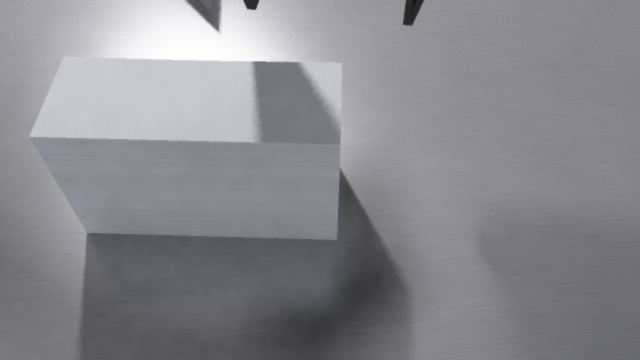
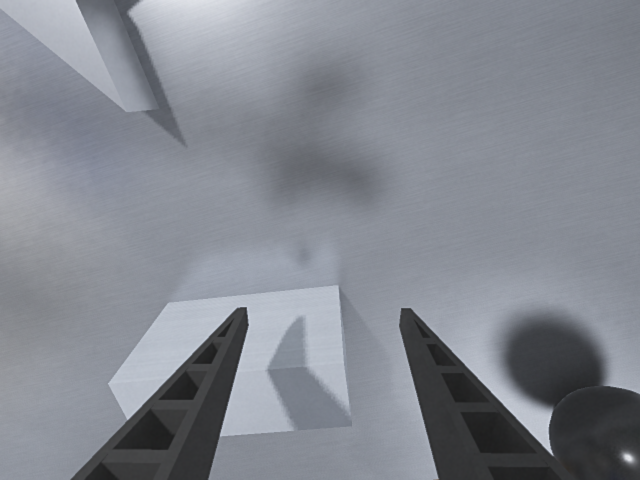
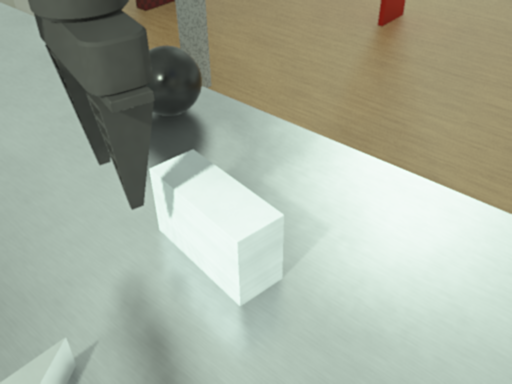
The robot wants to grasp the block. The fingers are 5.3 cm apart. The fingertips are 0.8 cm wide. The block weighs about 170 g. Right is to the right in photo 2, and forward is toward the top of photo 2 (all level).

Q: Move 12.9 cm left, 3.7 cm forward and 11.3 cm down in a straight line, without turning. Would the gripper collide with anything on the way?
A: Yes
